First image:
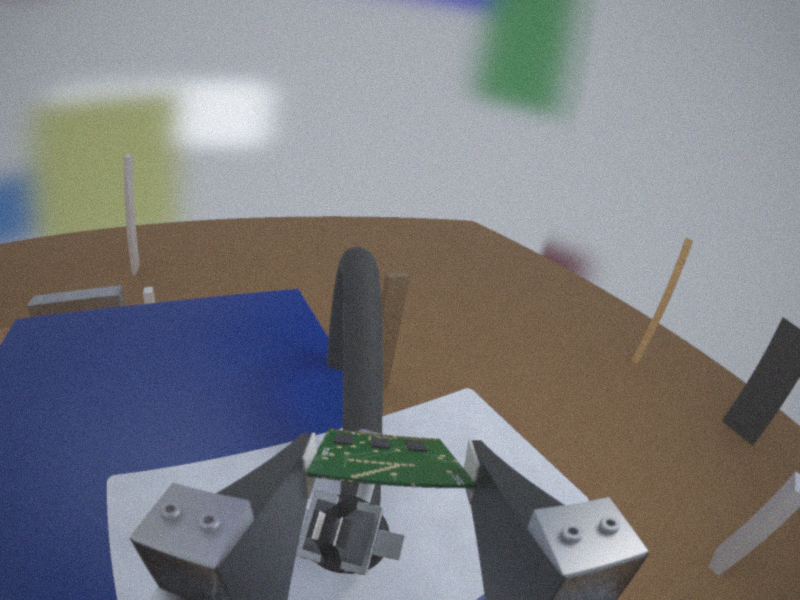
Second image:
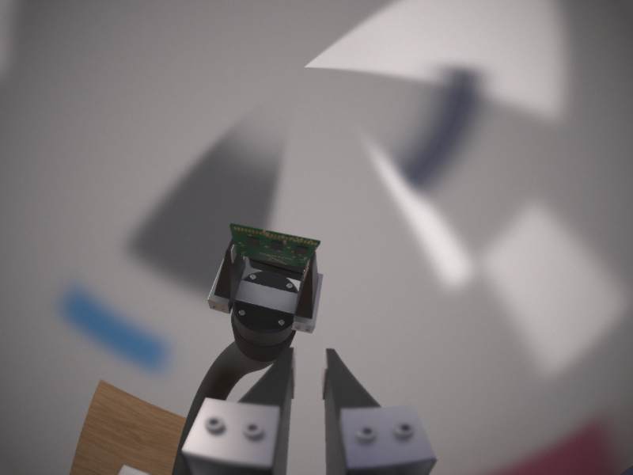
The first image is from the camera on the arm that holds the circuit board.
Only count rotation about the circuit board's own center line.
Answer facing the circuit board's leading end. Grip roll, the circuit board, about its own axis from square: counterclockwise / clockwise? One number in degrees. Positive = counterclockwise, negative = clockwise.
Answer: 3.9

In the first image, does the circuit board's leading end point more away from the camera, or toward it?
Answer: Away

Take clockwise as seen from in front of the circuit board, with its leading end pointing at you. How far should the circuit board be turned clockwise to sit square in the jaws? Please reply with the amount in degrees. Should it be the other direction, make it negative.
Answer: 3.9
